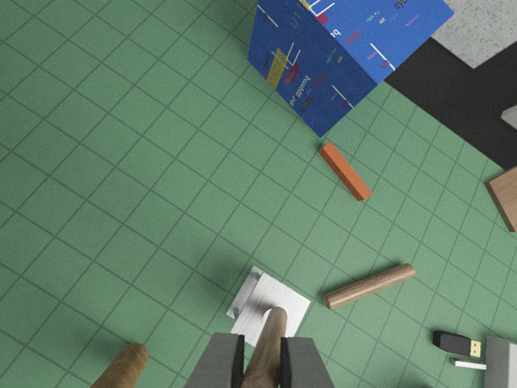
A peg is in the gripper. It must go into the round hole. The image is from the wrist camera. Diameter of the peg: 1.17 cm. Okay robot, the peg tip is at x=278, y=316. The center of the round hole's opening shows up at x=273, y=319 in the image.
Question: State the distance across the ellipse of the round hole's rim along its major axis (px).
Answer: 22
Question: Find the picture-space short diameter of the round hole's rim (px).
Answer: 19
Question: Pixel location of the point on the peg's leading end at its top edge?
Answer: x=278, y=307
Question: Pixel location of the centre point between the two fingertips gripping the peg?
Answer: x=262, y=357
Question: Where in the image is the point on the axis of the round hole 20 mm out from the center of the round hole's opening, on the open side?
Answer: x=281, y=330
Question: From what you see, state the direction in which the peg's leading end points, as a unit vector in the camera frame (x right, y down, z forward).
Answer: [0.15, 0.20, 0.97]
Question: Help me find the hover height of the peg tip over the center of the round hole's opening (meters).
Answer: 0.003
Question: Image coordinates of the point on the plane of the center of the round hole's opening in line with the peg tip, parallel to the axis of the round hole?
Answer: x=276, y=315
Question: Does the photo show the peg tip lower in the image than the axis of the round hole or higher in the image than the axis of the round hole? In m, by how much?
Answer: 0.002 m higher
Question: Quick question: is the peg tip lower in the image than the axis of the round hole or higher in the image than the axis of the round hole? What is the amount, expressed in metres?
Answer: 0.002 m higher
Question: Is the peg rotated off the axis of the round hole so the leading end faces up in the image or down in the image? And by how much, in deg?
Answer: 1 degree down
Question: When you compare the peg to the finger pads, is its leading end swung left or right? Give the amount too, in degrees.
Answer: 7 degrees right
